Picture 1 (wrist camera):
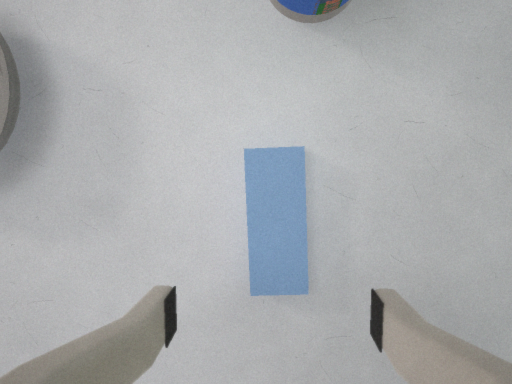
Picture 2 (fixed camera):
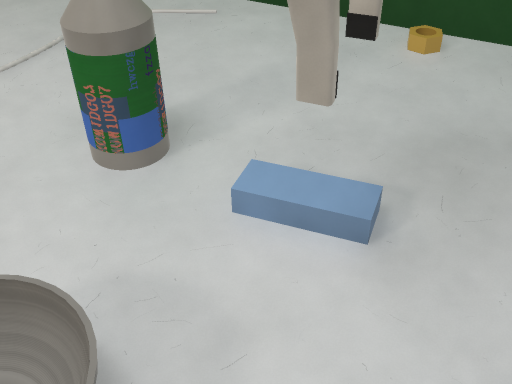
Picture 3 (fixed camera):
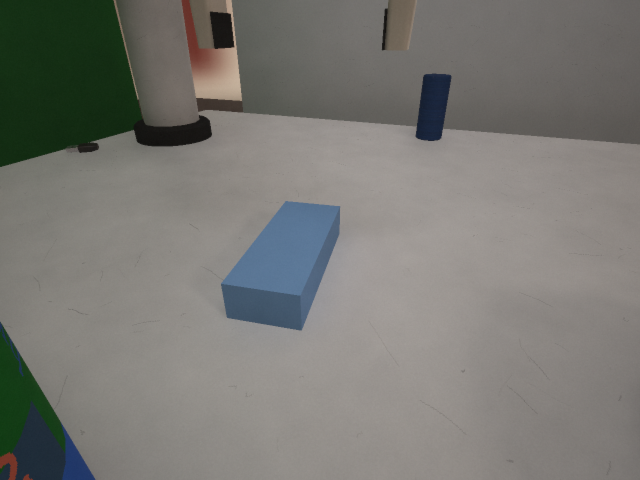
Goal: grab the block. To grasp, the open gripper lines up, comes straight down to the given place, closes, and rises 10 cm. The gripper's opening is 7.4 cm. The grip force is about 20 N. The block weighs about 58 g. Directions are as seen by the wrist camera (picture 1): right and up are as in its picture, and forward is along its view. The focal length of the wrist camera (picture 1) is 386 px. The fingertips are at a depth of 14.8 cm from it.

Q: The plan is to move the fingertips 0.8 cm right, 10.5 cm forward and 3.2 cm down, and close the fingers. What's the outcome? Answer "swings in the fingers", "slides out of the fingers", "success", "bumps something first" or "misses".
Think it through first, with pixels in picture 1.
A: Open fingertips: [220, 309] and [334, 310]
Their height above the table: 0.7 cm
Way in: clear.
Between the pads: nothing. They close 0.5 cm to the side of it.
Answer: misses
